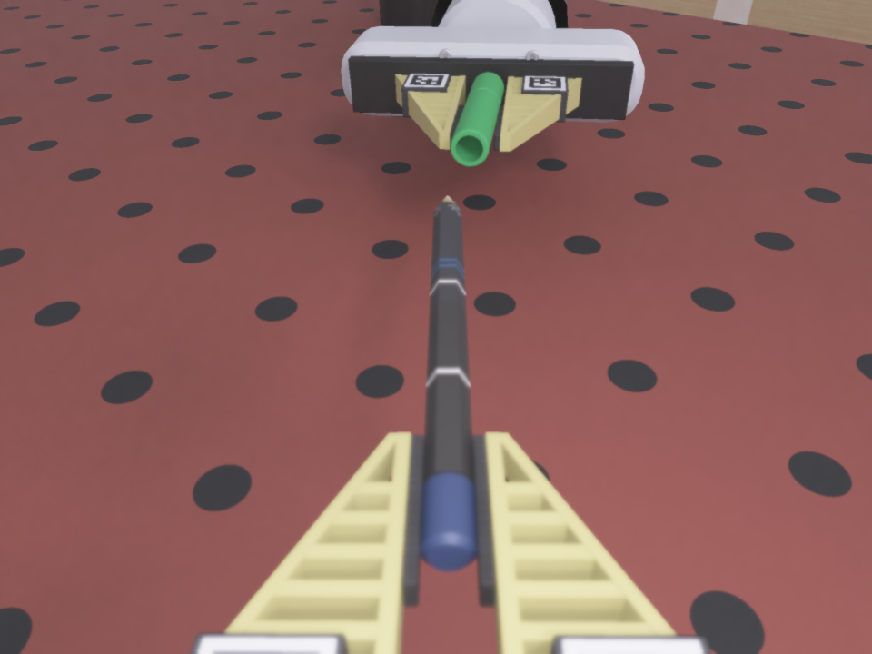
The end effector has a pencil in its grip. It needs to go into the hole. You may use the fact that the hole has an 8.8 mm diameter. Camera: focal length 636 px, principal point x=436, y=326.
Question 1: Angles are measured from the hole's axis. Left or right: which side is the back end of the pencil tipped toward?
Right
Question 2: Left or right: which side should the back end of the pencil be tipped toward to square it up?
Left
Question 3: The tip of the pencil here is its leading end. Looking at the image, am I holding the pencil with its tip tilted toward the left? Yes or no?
Yes
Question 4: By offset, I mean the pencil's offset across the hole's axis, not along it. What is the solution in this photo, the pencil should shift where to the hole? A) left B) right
B
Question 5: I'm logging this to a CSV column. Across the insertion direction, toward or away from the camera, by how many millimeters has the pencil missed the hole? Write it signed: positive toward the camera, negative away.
-9.4
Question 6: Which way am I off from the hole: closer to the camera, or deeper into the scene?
Deeper into the scene.
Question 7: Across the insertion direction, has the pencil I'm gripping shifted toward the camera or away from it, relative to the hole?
It has shifted away from the camera.
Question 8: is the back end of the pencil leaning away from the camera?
no
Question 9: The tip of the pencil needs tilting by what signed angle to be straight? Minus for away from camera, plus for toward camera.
+7°
